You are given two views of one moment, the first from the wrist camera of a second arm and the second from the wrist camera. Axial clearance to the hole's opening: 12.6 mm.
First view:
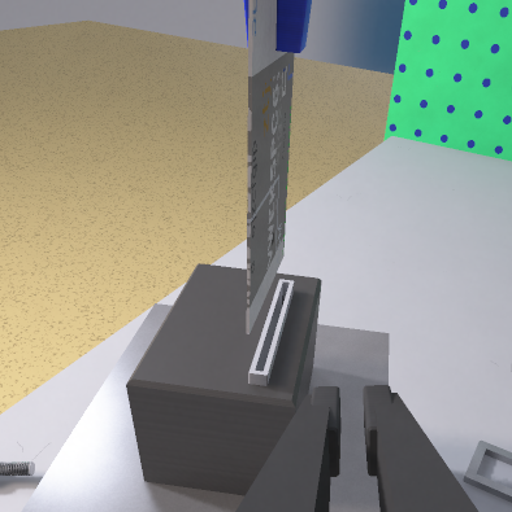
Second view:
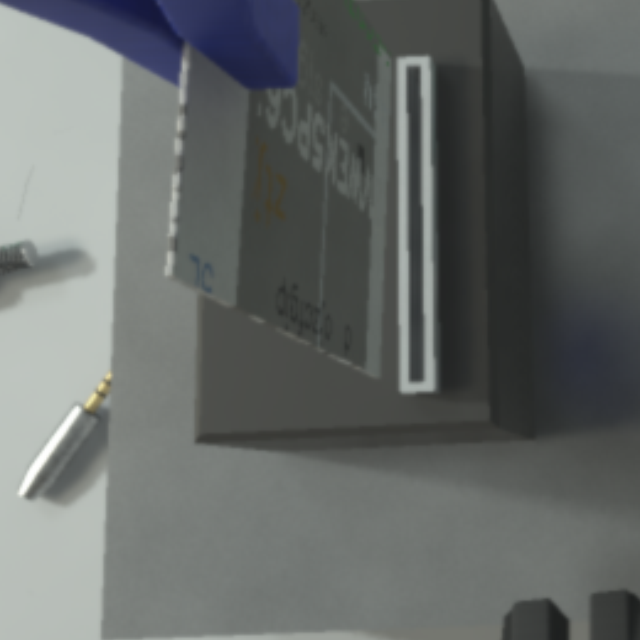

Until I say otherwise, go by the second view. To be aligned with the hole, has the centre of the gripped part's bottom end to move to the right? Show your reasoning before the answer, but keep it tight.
Tip at (383, 212), hole at (415, 219)
Gap along the axis ≈ 12.6 mm
Pushed straight in, it lands at (400, 226)
Its miss has a component of 14.4 px to the left
Scale that way ≈ 5.74 px/mm
Offset = 14.4 / 5.74 = 2.5 mm
So: yes
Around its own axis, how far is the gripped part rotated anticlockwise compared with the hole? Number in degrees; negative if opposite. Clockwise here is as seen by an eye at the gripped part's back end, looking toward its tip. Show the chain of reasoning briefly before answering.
Across its tip, its midline runs from (377, 368) to (389, 63)
Matched to the hole, that would run from (383, 368) to (383, 64)
So it's rolled about 2° clockwise
So: -2
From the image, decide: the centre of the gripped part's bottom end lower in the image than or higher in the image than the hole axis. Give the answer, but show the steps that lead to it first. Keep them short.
Tip at (383, 212), hole at (415, 219)
Gap along the axis ≈ 12.6 mm
Pushed straight in, it lands at (400, 226)
Its miss has a component of 6.7 px toward the bottom of the picture
Scale that way ≈ 5.7 px/mm
Offset = 6.7 / 5.7 = 1.2 mm
So: lower
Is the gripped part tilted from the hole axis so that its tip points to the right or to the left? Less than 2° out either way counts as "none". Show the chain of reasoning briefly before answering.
Tip at (383, 212)
50 mm back along its center line: (292, 122)
If it were straight, that would be at (291, 134)
The difference has a component of 0.3 px to the left
At about 7.65 px/mm, that's 0.3 / 7.65 = 0.0 mm
Its back end leans asin(0.0 / 50) = 0° that way
So: none
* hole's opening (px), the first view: (274, 321)
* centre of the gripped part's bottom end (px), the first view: (267, 291)
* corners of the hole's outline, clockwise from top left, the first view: (282, 281), (289, 282), (263, 371), (254, 370)
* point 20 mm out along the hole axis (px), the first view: (276, 270)
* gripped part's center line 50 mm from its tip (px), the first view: (272, 133)
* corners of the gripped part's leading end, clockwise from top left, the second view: (386, 63), (391, 63), (380, 368), (374, 368)
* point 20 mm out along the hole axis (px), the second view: (388, 195)
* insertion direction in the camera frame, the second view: [0.06, 0.21, 0.98]
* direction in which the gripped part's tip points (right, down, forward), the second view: [0.06, 0.25, 0.97]
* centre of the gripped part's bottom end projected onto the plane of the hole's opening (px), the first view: (266, 322)
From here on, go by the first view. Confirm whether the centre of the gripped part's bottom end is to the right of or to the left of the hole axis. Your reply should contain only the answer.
left
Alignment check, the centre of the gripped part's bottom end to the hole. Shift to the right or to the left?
right
